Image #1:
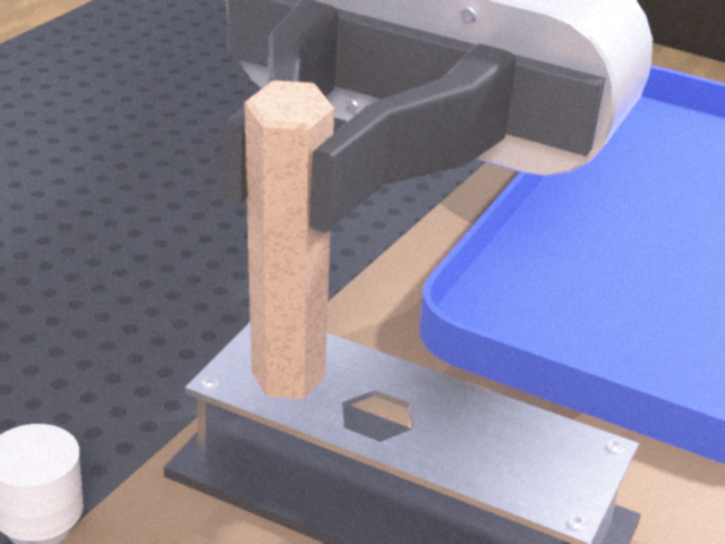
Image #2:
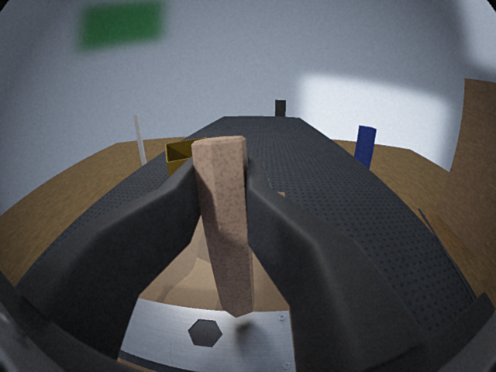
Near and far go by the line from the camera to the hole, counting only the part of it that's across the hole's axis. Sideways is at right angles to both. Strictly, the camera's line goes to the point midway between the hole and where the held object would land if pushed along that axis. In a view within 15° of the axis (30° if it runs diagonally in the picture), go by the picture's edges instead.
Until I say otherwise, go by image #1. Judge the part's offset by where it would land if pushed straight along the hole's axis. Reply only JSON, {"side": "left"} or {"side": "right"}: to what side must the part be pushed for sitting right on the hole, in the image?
{"side": "right"}
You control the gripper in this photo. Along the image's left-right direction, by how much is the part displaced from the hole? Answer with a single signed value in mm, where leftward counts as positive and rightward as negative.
+27.2 mm
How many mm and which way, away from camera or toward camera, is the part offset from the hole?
4.9 mm toward the camera.
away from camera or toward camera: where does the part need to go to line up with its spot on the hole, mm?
away from camera, 4.9 mm
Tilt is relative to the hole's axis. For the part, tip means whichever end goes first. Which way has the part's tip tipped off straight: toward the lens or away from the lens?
Away from the lens, by 8°.
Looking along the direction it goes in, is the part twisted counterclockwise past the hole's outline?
Yes.
